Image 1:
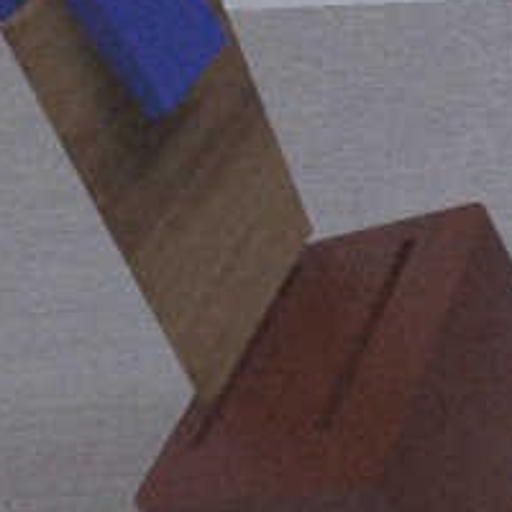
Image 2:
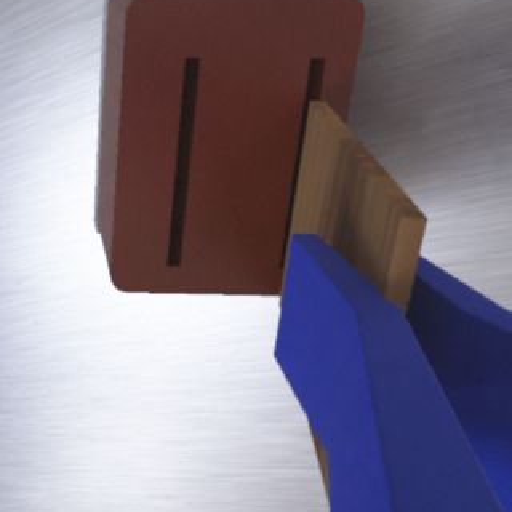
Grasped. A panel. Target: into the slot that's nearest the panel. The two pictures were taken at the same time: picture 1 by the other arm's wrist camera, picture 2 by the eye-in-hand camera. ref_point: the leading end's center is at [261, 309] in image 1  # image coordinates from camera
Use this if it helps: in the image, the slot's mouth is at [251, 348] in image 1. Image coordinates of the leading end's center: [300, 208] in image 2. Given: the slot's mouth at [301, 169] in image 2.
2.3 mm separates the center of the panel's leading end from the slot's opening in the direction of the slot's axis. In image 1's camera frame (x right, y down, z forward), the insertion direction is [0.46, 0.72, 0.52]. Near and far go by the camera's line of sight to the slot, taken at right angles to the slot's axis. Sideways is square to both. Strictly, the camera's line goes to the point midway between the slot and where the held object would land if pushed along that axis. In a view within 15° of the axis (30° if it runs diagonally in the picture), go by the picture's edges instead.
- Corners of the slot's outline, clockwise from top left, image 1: [292, 266], [305, 263], [202, 446], [187, 448]
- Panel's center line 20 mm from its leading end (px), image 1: [224, 228]
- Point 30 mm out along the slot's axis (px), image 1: [163, 227]
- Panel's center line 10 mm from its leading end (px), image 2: [306, 223]
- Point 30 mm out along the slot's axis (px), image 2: [356, 214]
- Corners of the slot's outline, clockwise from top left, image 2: [310, 58], [326, 58], [293, 268], [279, 268]
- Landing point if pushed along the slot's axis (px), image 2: [297, 204]
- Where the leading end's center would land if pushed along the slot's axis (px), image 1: [267, 318]
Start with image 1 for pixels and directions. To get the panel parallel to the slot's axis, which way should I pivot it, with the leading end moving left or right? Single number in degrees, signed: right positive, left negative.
8
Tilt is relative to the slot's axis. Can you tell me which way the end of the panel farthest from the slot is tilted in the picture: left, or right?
Right
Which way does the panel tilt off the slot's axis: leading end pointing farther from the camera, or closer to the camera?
Farther
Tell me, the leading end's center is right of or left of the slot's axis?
Right
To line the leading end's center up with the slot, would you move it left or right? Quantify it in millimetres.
6 mm left
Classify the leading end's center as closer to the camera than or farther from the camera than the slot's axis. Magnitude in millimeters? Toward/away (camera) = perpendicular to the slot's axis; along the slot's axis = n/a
7 mm farther
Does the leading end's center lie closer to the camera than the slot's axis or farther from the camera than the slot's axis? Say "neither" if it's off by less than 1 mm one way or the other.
Farther
